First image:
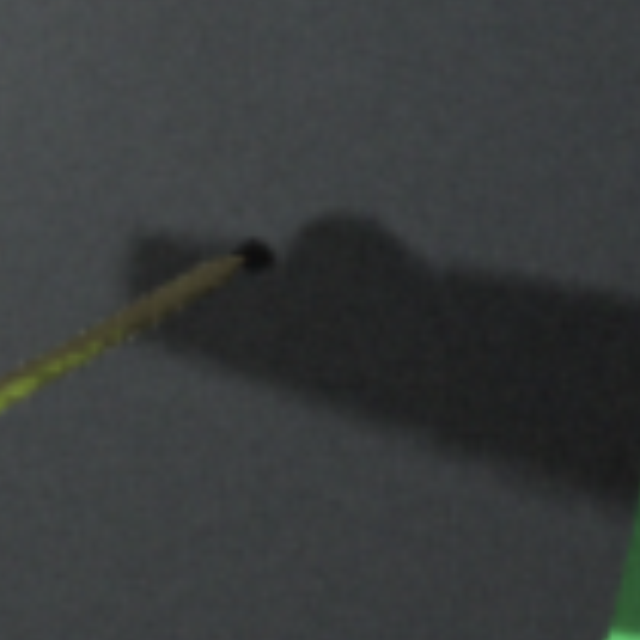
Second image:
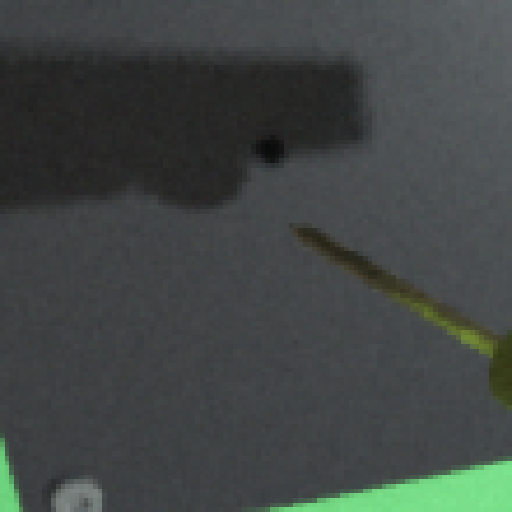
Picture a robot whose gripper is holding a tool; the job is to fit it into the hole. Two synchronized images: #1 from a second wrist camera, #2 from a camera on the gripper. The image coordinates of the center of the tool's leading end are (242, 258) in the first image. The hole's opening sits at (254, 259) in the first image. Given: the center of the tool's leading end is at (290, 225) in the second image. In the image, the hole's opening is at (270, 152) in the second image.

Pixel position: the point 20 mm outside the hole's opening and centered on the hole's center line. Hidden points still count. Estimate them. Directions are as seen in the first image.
(209, 402)

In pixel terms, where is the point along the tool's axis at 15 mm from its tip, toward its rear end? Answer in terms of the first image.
(103, 336)

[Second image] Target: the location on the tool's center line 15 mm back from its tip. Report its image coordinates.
(396, 288)

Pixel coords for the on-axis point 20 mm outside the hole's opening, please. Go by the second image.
(303, 258)

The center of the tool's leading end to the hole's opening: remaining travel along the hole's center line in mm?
7.3 mm

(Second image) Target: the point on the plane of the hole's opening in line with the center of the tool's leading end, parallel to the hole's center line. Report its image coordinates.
(279, 189)

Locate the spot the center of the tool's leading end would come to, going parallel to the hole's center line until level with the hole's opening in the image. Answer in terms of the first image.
(256, 211)

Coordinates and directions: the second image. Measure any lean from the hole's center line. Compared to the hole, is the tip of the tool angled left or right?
Left.

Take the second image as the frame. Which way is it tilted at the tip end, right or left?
left

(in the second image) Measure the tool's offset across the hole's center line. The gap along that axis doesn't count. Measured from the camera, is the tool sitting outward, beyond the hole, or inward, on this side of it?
Outward

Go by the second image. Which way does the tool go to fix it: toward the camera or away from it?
Toward the camera, 3.5 mm.

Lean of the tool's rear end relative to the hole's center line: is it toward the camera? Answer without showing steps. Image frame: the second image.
no

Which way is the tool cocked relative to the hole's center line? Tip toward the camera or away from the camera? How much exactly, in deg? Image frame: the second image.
4° toward
